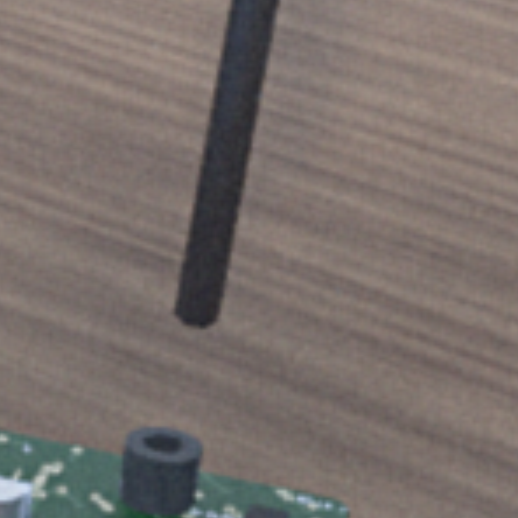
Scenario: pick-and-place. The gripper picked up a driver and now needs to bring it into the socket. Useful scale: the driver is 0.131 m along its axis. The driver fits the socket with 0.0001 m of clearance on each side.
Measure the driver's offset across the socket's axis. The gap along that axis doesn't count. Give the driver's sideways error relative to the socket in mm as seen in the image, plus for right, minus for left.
+2.0 mm

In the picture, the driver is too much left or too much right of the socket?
Too much right

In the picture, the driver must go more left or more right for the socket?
More left

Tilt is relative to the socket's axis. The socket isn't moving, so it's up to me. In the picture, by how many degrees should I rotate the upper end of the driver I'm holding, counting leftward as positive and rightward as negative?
3°

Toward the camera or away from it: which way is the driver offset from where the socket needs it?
Toward

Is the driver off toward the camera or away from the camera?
toward the camera

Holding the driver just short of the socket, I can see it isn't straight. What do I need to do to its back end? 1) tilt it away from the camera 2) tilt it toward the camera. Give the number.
1

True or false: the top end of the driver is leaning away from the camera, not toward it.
False
